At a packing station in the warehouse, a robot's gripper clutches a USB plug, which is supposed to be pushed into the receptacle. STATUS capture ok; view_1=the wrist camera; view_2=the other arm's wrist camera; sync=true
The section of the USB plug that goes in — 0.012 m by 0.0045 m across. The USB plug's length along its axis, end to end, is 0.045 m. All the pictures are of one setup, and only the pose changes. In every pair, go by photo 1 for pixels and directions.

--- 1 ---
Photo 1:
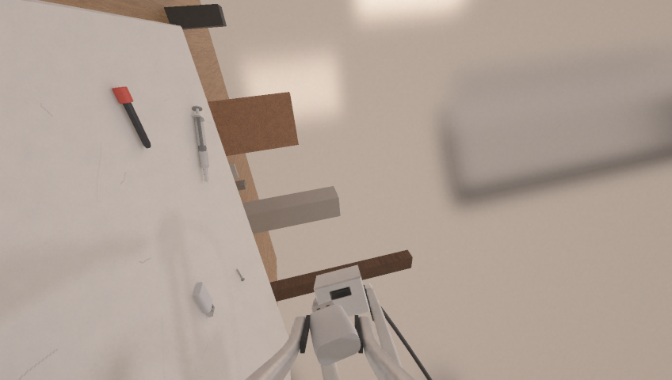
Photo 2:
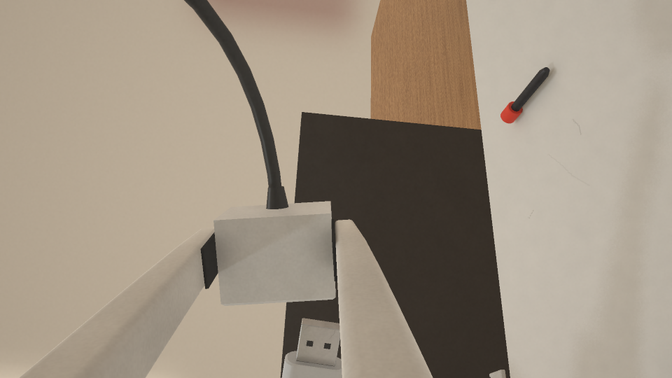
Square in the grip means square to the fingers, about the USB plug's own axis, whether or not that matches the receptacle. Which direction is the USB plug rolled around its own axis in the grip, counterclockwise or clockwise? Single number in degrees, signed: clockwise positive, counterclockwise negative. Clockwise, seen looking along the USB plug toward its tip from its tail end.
-15
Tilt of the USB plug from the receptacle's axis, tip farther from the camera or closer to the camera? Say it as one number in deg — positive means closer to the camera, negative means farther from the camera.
-7
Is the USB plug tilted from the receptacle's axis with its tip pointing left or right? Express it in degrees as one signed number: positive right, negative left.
-11
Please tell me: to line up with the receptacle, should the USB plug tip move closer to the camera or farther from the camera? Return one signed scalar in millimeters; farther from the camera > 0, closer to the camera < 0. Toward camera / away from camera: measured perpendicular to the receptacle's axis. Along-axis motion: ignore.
-3
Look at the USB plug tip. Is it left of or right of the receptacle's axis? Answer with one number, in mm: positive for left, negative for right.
+10
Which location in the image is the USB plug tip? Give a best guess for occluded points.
[322, 307]
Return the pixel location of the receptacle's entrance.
[340, 293]
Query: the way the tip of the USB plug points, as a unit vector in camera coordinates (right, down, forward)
[-0.19, 0.12, 0.97]

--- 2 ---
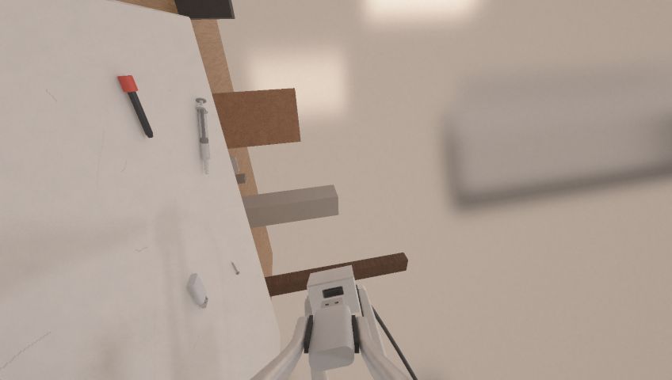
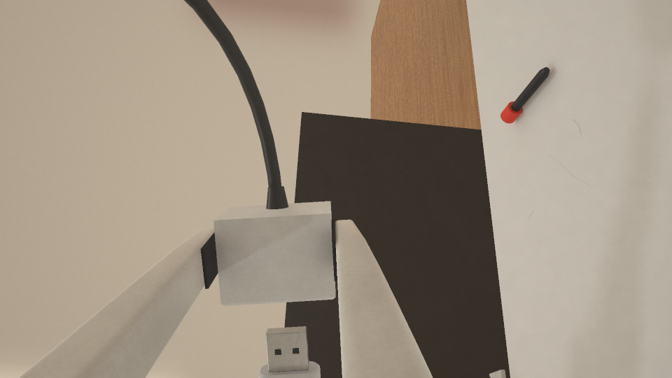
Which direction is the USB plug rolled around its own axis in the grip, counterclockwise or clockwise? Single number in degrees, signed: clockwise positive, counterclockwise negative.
-12
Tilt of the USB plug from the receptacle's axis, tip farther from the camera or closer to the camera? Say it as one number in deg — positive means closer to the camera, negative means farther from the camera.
0
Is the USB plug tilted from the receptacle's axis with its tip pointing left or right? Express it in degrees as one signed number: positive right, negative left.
0
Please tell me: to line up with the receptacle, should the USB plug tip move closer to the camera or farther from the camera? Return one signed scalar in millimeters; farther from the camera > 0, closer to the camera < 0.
0
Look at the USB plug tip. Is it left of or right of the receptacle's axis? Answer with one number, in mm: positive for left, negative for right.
0
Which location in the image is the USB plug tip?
[332, 302]
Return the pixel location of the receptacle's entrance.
[333, 292]
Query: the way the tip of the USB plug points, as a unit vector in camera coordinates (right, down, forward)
[0.00, -0.01, 1.00]
